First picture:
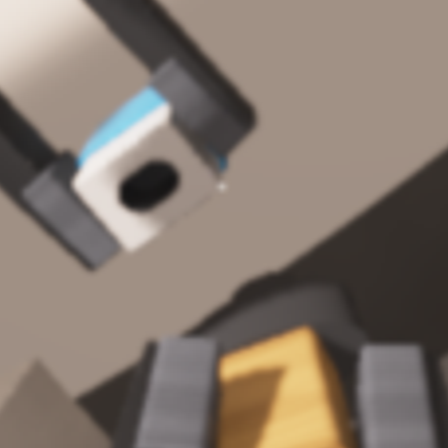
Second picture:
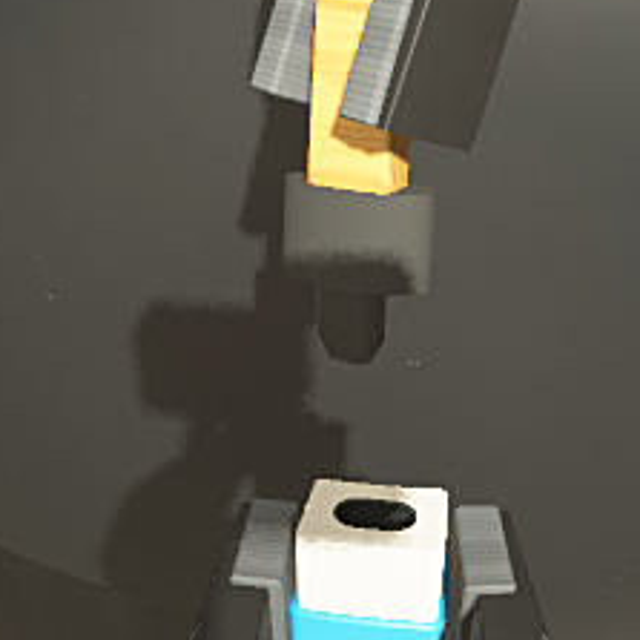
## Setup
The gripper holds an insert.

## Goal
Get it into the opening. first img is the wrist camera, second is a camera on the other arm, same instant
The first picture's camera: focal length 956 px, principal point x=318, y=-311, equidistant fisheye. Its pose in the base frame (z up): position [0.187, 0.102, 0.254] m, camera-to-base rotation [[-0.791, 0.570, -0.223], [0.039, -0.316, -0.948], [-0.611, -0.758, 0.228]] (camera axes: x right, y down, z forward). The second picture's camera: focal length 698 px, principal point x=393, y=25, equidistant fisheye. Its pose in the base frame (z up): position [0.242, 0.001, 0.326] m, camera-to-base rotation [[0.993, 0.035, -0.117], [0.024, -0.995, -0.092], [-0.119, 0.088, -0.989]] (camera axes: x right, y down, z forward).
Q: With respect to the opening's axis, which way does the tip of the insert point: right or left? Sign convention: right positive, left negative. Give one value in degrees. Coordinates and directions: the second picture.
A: -0.9

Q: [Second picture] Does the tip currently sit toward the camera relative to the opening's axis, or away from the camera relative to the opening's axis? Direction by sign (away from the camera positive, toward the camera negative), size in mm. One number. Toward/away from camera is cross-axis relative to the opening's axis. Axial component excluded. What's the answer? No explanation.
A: 25

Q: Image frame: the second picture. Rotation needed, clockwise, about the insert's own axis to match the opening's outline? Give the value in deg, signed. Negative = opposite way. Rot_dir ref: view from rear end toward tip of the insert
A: -14.8

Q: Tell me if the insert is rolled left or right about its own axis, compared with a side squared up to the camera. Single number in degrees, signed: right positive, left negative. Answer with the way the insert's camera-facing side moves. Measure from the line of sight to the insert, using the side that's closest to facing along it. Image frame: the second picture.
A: -23.0

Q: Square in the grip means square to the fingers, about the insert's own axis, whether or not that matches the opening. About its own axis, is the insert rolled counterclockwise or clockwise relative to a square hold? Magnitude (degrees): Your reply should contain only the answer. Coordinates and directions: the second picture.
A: 25.3° counterclockwise

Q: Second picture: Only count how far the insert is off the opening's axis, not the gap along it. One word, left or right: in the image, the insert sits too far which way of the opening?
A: left

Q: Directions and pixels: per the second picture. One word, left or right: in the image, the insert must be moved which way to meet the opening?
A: right
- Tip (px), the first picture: x=264, y=286
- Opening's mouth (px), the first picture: x=147, y=187
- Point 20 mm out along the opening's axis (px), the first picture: x=140, y=217
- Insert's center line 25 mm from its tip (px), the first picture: x=272, y=346
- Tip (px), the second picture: x=350, y=357
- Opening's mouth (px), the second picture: x=375, y=514
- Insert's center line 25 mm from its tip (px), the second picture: x=355, y=233
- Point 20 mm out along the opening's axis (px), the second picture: x=379, y=418
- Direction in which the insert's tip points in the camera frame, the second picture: [-0.05, 1.00, -0.03]
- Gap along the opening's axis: 19 mm
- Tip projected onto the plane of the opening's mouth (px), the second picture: x=348, y=437
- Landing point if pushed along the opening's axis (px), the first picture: x=259, y=252

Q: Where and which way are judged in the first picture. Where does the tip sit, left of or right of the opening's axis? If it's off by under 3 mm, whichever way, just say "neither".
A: Right

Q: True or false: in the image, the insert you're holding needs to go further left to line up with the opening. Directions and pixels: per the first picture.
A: True
